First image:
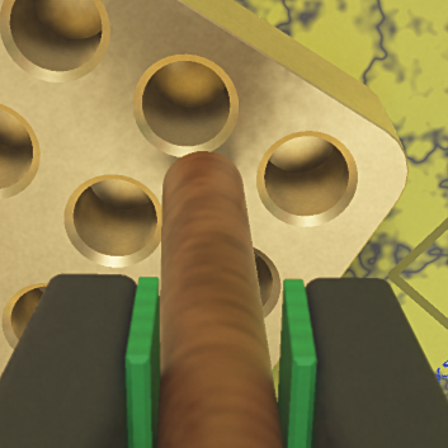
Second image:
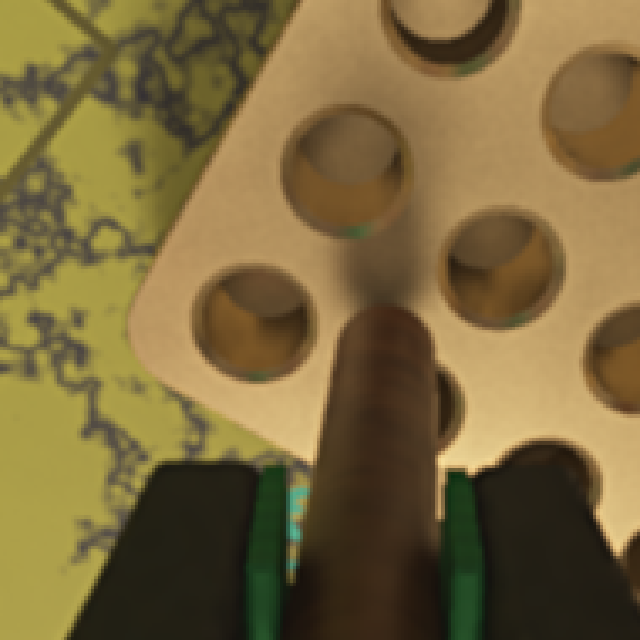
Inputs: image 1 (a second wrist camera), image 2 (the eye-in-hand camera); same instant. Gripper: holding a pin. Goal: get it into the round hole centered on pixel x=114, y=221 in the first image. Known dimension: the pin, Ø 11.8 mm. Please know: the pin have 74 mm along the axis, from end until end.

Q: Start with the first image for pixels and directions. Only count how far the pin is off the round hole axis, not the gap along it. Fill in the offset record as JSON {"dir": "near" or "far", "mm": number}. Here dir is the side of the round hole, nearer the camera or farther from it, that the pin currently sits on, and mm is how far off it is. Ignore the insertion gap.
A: {"dir": "near", "mm": 10.1}

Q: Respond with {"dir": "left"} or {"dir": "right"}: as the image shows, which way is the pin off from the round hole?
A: {"dir": "right"}

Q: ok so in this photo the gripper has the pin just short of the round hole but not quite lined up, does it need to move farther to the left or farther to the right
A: farther to the left

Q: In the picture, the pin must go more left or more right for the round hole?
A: More left

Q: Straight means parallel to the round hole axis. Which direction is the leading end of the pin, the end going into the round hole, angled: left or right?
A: left

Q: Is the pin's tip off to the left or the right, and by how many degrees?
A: The left, 3°
